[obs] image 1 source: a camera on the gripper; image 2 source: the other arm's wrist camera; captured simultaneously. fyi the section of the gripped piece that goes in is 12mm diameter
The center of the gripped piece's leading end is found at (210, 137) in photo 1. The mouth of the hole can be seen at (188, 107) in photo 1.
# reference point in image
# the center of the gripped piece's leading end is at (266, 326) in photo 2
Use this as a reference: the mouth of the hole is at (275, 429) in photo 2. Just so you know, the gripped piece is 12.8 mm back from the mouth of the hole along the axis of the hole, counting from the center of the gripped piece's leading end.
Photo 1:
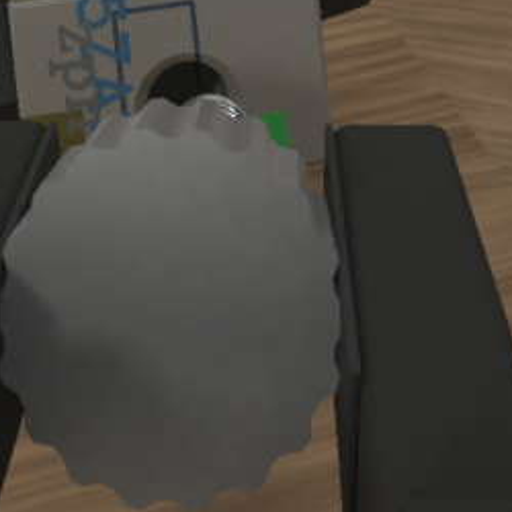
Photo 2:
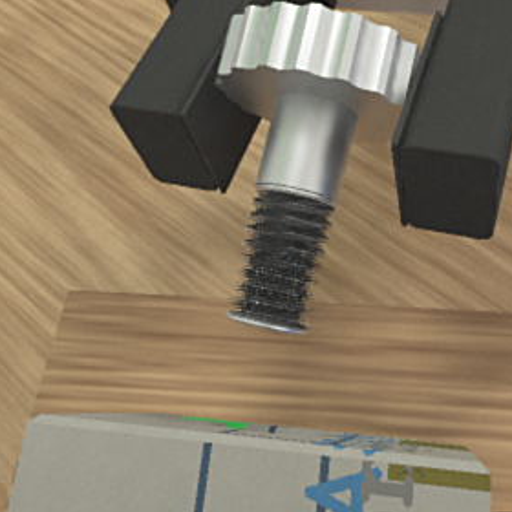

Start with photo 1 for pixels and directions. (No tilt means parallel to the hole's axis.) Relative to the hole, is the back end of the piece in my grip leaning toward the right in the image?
No
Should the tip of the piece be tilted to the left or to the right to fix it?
The tip should be tilted to the left.
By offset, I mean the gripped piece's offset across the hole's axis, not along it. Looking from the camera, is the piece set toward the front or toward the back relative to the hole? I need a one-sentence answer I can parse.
It is set toward the front.
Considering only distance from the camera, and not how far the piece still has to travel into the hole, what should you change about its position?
Move it farther from the camera
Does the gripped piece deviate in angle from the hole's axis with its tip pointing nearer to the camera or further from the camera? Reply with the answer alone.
further
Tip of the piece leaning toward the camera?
No
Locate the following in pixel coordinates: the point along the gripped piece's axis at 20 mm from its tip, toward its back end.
(194, 206)
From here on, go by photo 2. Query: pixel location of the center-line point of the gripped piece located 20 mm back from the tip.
(299, 182)
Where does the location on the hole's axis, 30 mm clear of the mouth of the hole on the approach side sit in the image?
(300, 206)
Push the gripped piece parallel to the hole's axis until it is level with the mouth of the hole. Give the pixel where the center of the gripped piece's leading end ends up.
(254, 427)
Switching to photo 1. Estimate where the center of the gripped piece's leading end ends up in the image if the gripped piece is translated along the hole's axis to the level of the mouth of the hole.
(204, 98)
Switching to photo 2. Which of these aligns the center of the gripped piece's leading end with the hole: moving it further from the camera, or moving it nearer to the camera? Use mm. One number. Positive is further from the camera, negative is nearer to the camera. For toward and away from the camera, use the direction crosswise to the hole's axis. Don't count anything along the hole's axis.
0.4
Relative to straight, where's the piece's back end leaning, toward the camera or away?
It's leaning toward the camera.
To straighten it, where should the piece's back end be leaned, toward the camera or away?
It should be leaned away from the camera.
